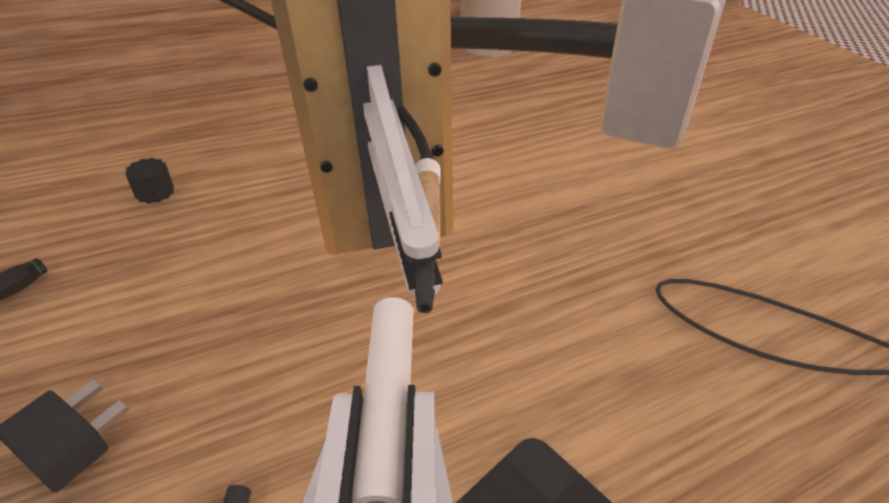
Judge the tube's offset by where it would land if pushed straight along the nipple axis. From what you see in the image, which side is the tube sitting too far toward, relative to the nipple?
The left
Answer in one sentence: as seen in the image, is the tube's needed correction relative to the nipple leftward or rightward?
Its needed correction is rightward.
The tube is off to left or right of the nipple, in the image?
Left
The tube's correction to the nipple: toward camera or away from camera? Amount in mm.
Away from camera, 3.6 mm.
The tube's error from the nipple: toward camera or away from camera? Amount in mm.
Toward camera, 3.6 mm.
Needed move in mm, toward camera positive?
-3.6 mm
